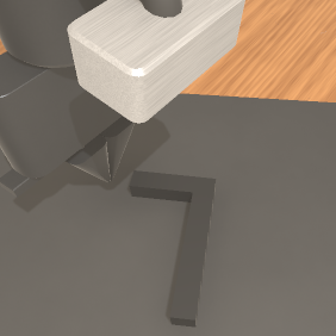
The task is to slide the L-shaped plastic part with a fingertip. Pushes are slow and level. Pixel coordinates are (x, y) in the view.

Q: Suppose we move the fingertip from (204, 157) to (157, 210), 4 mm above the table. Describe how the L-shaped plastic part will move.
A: It slides, and turns counterclockwise by about 20° (seen from above).
